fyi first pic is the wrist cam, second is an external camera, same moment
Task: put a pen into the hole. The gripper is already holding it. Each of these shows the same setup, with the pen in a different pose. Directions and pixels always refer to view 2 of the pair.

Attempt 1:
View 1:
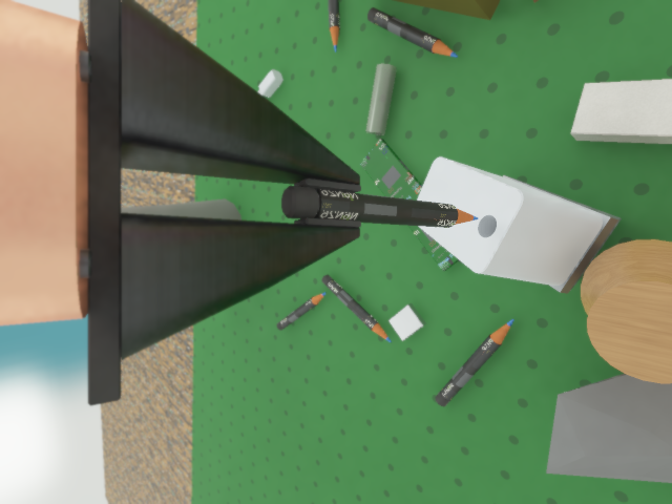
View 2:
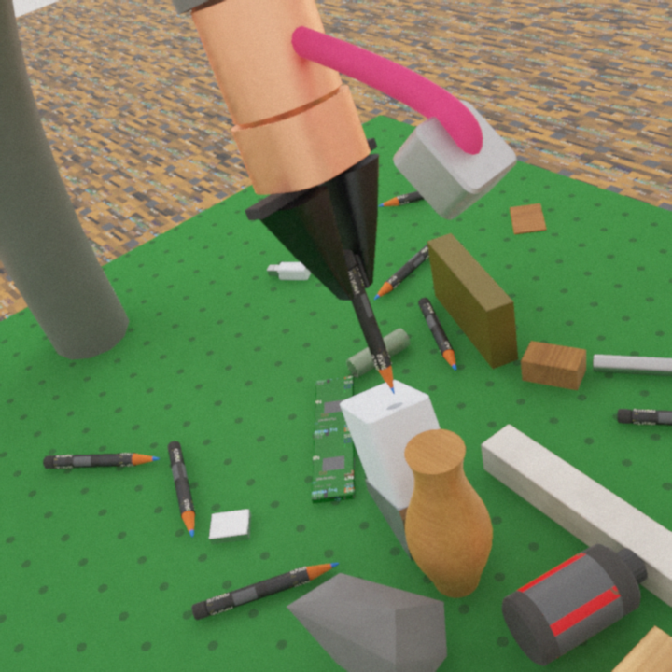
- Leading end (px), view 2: (394, 393)

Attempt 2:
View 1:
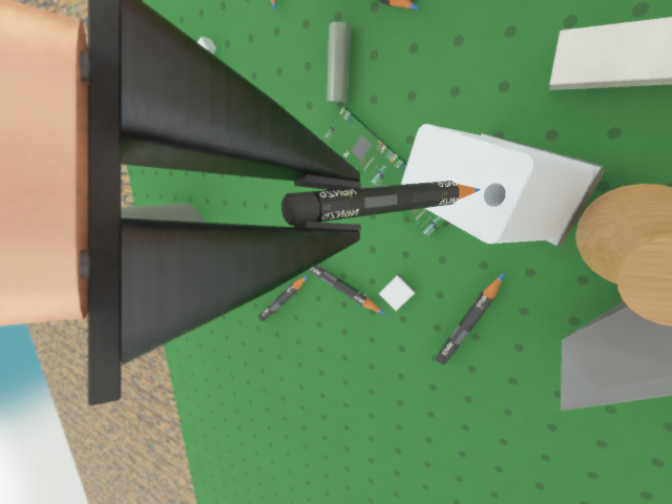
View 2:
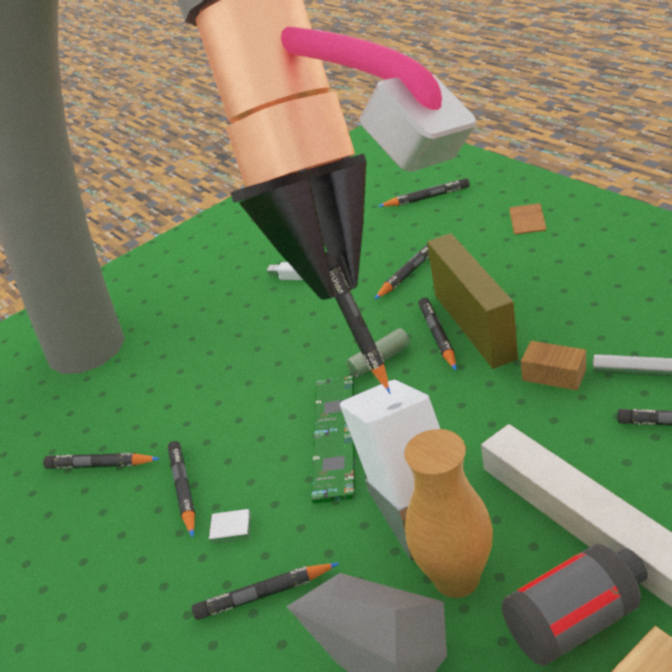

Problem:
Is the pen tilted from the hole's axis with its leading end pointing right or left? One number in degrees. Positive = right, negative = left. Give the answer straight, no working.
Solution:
5.3
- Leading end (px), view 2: (390, 394)
